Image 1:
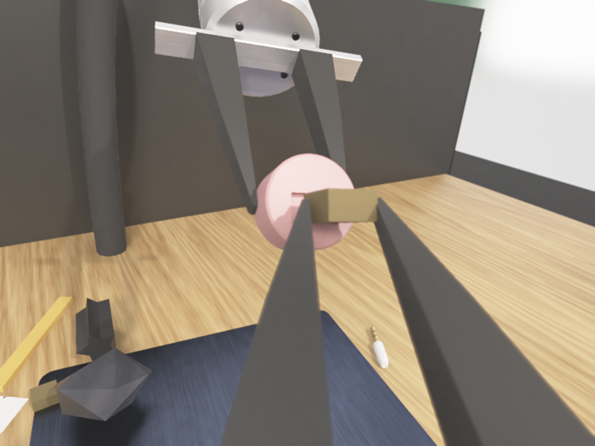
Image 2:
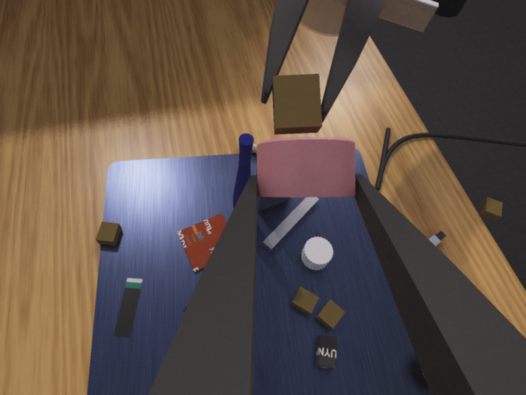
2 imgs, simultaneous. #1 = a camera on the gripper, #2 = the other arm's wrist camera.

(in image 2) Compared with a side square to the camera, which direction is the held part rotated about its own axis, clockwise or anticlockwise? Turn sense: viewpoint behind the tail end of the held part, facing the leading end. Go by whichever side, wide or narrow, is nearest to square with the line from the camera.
anticlockwise
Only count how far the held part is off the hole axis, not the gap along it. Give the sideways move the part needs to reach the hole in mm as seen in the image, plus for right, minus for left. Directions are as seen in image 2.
+2.3 mm
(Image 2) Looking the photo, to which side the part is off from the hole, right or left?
Left
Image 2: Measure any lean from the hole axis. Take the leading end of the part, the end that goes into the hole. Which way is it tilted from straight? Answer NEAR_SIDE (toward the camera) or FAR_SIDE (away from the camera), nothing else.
NEAR_SIDE
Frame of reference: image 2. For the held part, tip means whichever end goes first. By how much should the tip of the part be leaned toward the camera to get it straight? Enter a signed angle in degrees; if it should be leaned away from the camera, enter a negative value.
-5.4°
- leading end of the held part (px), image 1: x=325, y=208
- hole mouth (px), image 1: x=315, y=208
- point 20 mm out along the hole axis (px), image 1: x=336, y=200
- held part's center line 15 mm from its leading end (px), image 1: x=344, y=206
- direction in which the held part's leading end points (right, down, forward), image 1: [-0.35, 0.03, 0.94]
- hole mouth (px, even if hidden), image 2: x=302, y=143
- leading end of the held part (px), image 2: x=297, y=130
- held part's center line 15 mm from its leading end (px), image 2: x=295, y=95
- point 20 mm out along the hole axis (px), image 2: x=302, y=95
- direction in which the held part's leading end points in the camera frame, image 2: [0.04, 1.00, -0.07]
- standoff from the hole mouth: 5.5 mm
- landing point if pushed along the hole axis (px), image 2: x=297, y=143
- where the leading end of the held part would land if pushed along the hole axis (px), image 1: x=320, y=210
